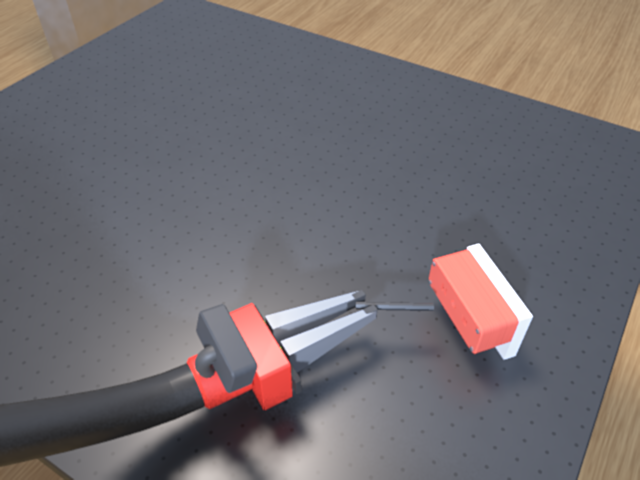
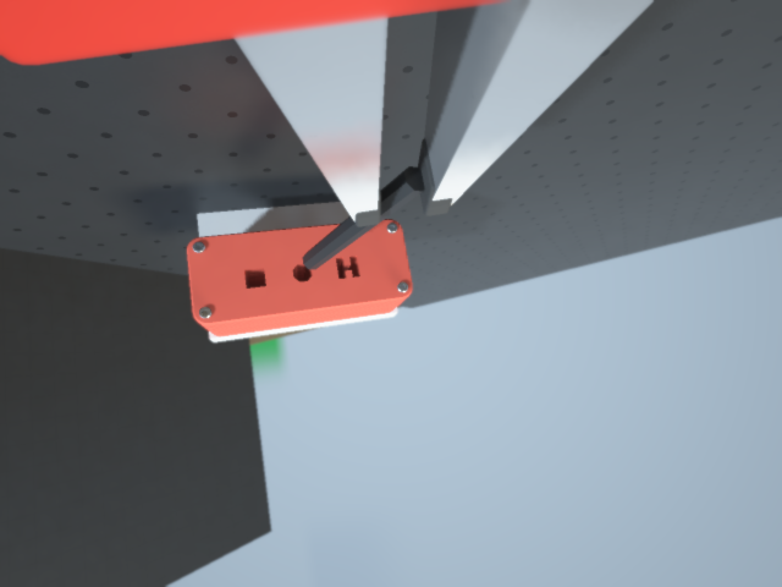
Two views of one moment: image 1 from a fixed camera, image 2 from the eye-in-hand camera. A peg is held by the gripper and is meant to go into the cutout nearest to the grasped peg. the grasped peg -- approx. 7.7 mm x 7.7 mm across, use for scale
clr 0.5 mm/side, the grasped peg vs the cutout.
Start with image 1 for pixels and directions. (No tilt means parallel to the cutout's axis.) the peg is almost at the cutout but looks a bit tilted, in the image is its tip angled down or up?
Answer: its tip is angled down.
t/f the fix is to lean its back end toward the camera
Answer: true
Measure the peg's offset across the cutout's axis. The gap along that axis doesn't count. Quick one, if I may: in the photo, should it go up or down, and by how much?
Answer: Down, 3.3 mm
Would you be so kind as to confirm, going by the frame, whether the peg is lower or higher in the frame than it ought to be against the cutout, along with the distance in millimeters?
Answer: Higher, 3.3 mm
